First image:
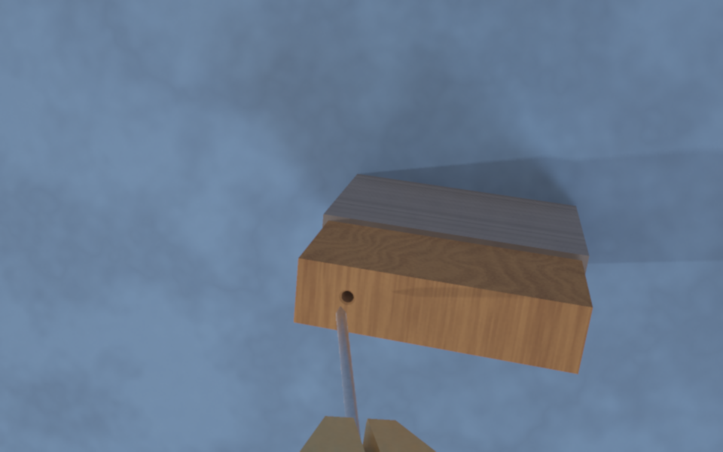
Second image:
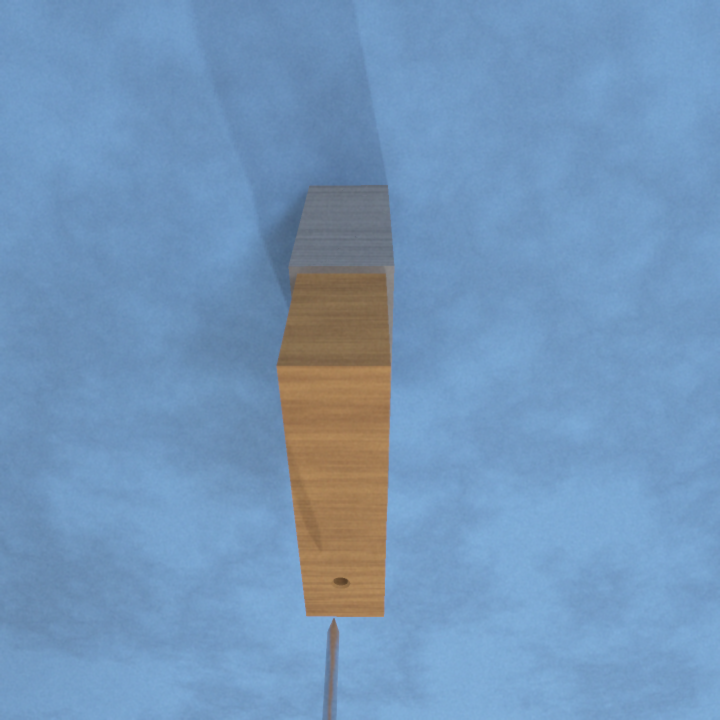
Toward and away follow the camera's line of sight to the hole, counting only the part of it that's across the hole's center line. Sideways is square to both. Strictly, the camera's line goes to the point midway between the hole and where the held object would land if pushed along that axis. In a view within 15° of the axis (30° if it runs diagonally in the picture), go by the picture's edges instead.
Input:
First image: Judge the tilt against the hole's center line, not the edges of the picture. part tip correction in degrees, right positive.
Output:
15

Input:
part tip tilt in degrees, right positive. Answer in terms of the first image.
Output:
-15

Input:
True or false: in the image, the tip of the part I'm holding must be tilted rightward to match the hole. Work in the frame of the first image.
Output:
True

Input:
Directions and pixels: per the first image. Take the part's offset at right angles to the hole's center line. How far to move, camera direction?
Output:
0.9 mm away from the camera.
